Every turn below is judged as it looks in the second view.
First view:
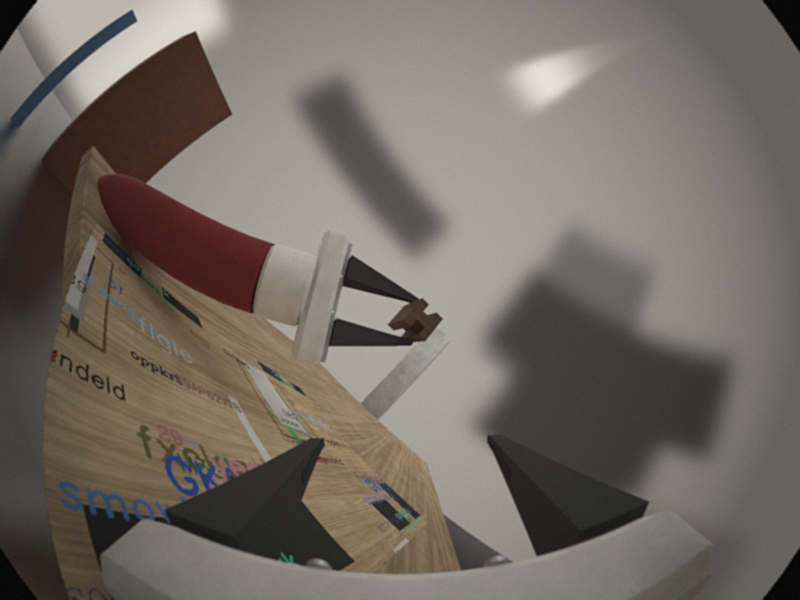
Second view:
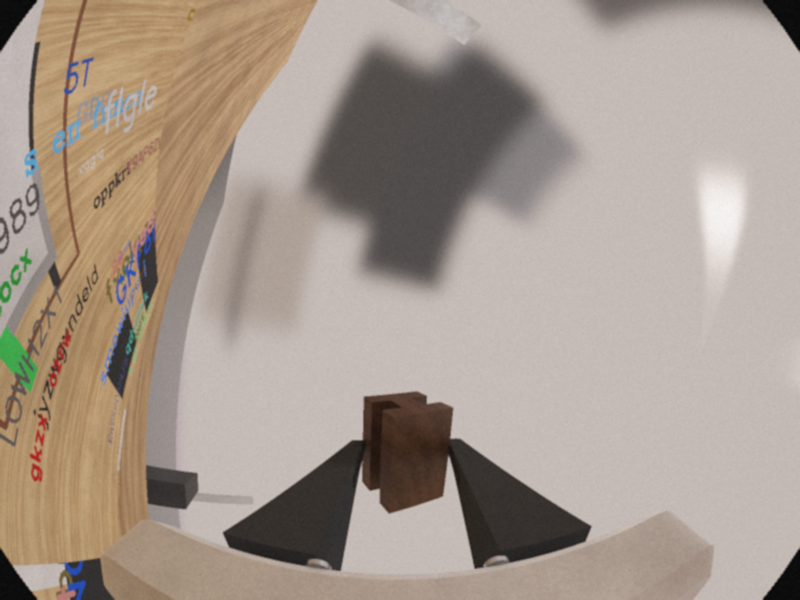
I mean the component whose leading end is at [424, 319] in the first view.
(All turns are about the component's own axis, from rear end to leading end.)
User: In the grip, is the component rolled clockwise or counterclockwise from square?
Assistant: Counterclockwise

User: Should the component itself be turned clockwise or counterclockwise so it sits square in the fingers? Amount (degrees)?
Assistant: Clockwise, 30°
